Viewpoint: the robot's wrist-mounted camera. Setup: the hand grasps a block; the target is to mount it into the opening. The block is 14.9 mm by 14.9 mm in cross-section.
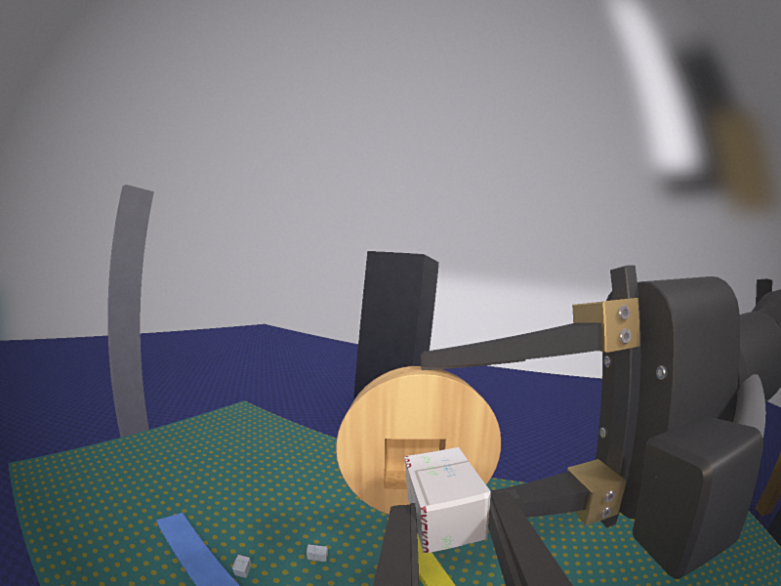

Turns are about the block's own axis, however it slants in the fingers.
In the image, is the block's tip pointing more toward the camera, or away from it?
Away
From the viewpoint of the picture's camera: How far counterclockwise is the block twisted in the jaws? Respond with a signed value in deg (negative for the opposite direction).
0
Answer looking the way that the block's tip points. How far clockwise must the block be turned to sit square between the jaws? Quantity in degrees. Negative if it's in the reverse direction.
0
